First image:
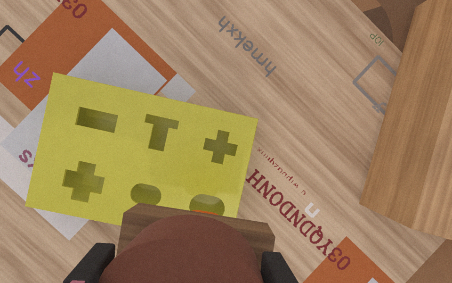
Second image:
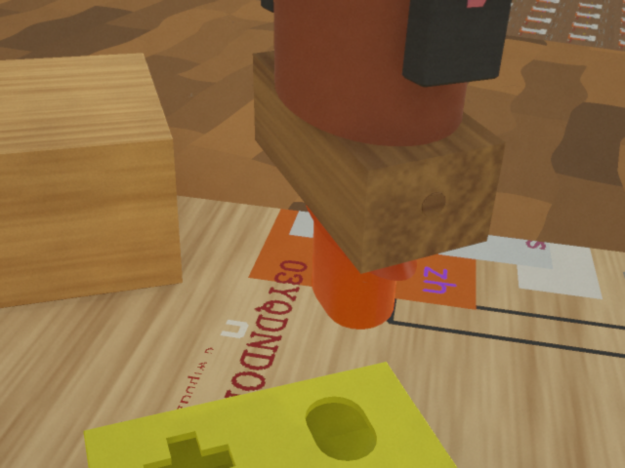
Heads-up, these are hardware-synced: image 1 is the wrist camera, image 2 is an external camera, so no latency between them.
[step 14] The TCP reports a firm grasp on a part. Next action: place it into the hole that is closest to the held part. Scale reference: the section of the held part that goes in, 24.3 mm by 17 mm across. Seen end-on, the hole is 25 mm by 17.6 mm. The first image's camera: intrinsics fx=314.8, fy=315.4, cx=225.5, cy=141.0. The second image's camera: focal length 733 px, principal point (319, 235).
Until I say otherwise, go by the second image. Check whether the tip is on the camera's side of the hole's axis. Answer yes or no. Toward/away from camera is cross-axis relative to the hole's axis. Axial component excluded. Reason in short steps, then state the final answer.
The second image: tip at (351, 298), hole at (340, 427)
The first image: tip at (203, 226), hole at (207, 207)
Let g be the gap along the axis, d the offset away from the second image's camera, and s the offset to the right in the second image
s ≈ 0.3 mm
In the second image it looks 31.0 mm out along the axis: 0.7 g + 0.72 d = 31.0
In the first image it looks -1.7 mm across the axis (right is positive): 0.82 d - 0.57 s = -1.7
Solving: g = 46.2 mm, d = -1.9 mm
Final answer: Yes
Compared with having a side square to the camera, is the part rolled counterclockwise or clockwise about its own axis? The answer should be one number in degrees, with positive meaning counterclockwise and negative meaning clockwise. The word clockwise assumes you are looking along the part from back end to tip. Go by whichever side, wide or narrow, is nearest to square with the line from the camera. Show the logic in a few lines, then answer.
Across its tip, its midline runs from (322, 306) to (380, 291)
Square to the camera, that would run from (319, 296) to (384, 301)
So it's rolled about 28° counterclockwise
Final answer: 28
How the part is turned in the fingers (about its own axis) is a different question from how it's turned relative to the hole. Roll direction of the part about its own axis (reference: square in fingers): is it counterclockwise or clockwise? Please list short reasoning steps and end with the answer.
Across its tip, its midline runs from (322, 306) to (380, 291)
Square in the fingers, that would run from (323, 308) to (379, 289)
So it's rolled about 5° clockwise
Final answer: Clockwise
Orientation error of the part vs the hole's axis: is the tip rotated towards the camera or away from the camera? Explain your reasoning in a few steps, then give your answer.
If it were straight, the part would be seen about 54° from end-on
It's seen about 50° from end-on
Its back end leans 54 - 50 = 4° towards the camera, so its tip points away from the camera
Final answer: Away
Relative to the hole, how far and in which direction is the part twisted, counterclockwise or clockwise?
It's twisted 3° counterclockwise.
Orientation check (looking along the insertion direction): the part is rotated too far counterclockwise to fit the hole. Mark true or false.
True
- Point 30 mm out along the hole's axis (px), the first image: (206, 219)
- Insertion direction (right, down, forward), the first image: [-0.05, -0.03, 1.00]
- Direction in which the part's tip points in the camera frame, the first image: [-0.01, 0.02, 1.00]
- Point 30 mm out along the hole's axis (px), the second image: (347, 345)
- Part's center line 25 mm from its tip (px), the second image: (357, 214)
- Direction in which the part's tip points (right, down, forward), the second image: [-0.02, 0.82, 0.57]
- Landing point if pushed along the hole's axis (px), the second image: (341, 431)
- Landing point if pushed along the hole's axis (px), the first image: (204, 206)
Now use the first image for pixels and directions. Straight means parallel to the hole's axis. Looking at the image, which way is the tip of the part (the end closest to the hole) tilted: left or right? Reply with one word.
right
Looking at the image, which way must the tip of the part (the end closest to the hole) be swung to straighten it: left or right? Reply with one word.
left
